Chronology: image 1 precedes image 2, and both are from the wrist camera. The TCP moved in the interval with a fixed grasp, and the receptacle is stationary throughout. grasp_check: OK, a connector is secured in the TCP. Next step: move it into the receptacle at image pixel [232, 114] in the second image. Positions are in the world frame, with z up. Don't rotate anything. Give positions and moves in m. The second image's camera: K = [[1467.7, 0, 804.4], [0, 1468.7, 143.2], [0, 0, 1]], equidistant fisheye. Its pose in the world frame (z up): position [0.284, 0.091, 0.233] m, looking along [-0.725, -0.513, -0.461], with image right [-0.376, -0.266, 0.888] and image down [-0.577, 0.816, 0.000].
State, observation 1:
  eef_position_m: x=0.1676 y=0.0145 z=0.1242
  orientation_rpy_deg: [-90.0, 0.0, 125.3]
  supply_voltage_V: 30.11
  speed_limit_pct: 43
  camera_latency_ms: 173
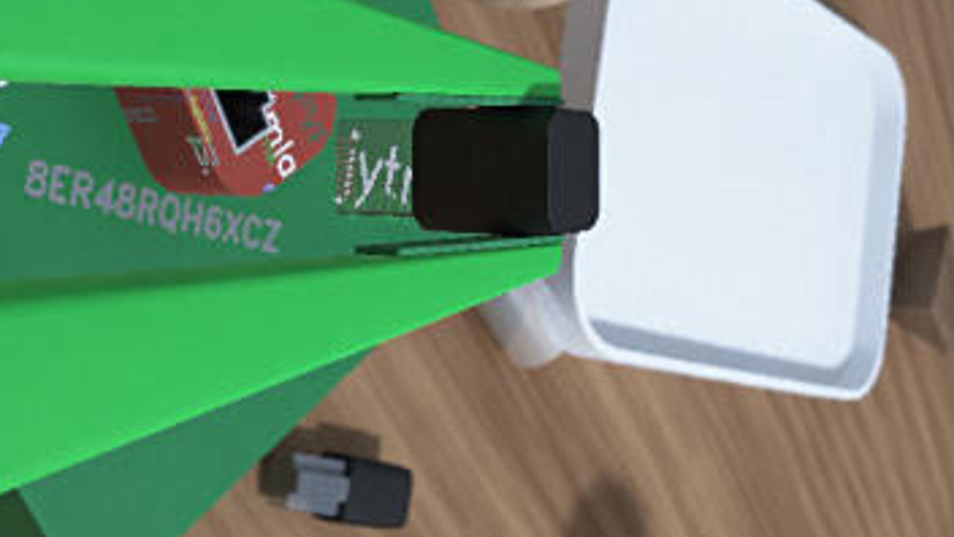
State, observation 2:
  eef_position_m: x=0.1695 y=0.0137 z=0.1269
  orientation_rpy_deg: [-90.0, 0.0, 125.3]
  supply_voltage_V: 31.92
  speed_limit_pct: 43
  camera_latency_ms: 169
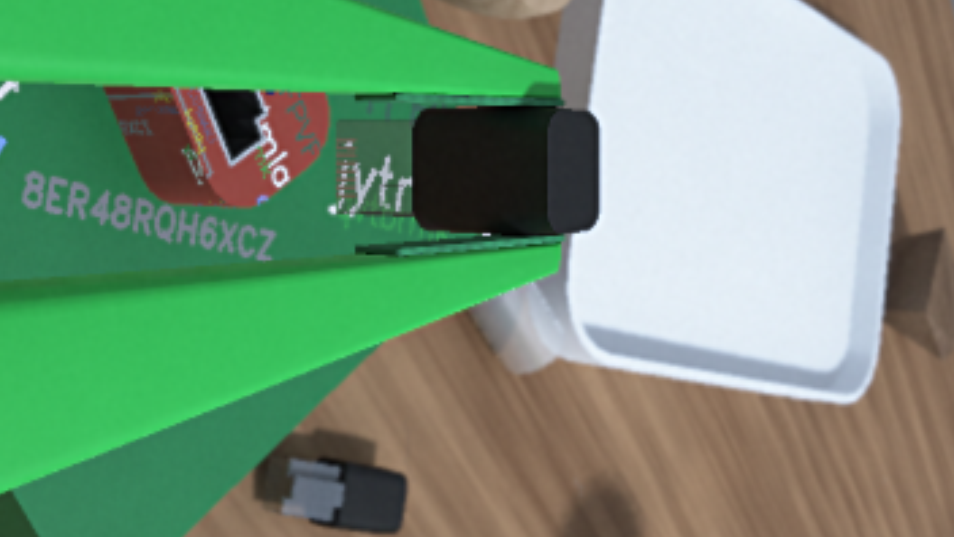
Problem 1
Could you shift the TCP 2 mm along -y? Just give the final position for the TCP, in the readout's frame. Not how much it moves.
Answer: x=0.1695 y=0.0117 z=0.1269
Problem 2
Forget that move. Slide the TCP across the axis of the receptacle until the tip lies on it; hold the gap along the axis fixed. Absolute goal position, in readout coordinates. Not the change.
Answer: x=0.1628 y=-0.0001 z=0.1269
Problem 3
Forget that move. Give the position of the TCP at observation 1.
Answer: x=0.1676 y=0.0145 z=0.1242
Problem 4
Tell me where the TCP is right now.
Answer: x=0.1695 y=0.0137 z=0.1269
